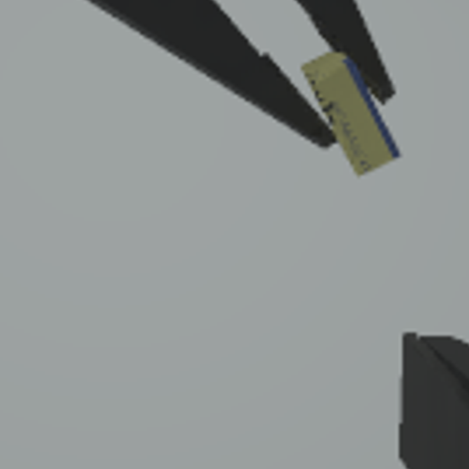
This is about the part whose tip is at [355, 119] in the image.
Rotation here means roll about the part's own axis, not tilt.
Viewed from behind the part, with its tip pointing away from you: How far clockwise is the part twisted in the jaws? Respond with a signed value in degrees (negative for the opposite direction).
-13
